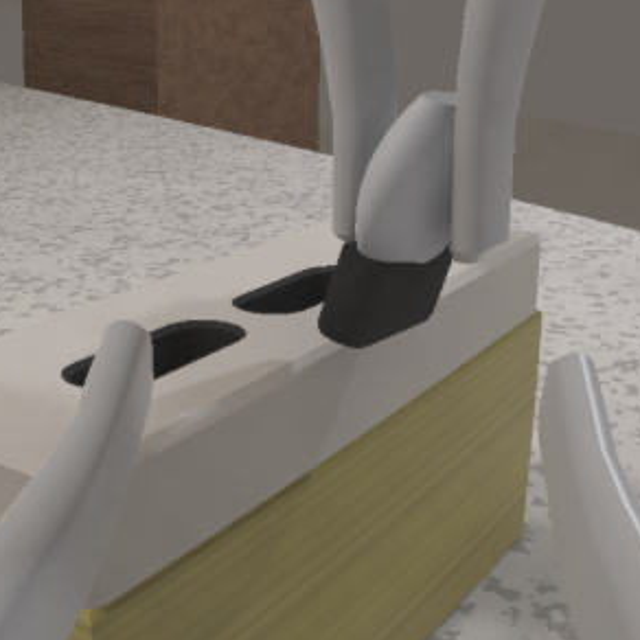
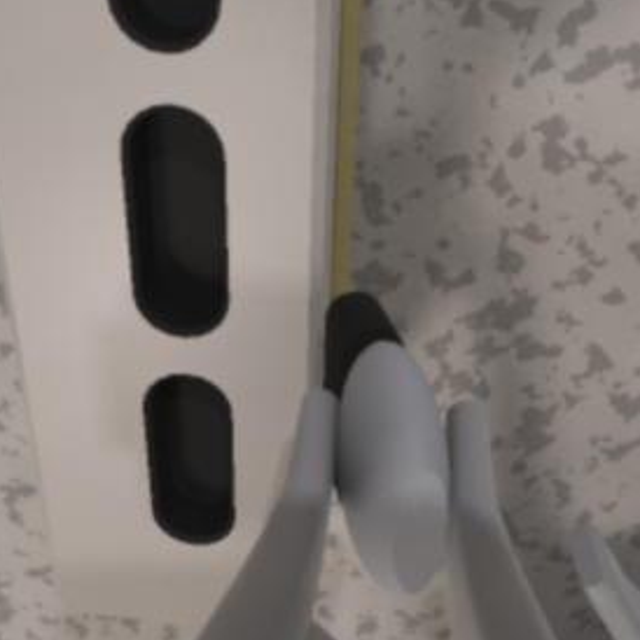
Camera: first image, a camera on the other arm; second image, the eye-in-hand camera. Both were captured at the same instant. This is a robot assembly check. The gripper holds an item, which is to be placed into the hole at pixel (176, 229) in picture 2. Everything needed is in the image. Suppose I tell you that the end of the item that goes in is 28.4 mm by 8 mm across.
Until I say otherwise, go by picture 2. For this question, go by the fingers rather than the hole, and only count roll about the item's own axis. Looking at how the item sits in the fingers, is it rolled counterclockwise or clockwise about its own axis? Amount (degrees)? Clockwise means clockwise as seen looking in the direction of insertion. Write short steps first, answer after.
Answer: Across its leading end, its midline runs from (322, 381) to (375, 377)
Square in the fingers, that would run from (322, 380) to (375, 377)
So it's rolled about 1° counterclockwise
Final answer: 1° counterclockwise

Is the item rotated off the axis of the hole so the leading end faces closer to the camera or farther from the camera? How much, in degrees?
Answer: 9° farther

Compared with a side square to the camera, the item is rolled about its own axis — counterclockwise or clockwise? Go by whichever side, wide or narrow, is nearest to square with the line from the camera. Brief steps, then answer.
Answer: Across its leading end, its midline runs from (322, 381) to (375, 377)
Square to the camera, that would run from (324, 390) to (373, 367)
So it's rolled about 23° clockwise
Final answer: clockwise

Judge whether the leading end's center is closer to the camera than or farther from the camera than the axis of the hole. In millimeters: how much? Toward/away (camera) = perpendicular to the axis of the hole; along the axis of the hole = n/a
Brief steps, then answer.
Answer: Picture 2: leading end at (349, 379), hole at (176, 229)
Picture 1: leading end at (376, 322), hole at (305, 288)
Let g be the gap along the axis, d the offset away from picture 2's camera, and s the offset to the right in picture 2
s ≈ 28.6 mm
In picture 2 it looks 6.9 mm out along the axis: 0.47 g + 0.86 d - 0.21 s = 6.9
In picture 1 it looks -4.9 mm out along the axis: 0.96 g - 0.19 d - 0.2 s = -4.9
Solving: g = 3.5 mm, d = 13.1 mm
Final answer: 13.1 mm farther

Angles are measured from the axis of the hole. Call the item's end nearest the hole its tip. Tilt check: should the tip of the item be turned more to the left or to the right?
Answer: right

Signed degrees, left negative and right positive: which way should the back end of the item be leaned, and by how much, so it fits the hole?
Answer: -15°

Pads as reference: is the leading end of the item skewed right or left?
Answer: left
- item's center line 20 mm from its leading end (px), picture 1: (420, 196)
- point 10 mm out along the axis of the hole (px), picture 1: (306, 231)
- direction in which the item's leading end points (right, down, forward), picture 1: [-0.28, 0.90, 0.34]
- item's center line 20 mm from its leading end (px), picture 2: (385, 458)
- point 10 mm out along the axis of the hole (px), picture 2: (159, 262)
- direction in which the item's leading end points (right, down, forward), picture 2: [-0.20, -0.45, 0.87]
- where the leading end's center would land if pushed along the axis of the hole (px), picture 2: (350, 366)
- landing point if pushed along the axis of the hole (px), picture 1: (375, 344)

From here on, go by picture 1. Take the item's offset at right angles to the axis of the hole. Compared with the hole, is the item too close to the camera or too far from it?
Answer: Too close

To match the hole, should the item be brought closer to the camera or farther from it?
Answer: Farther
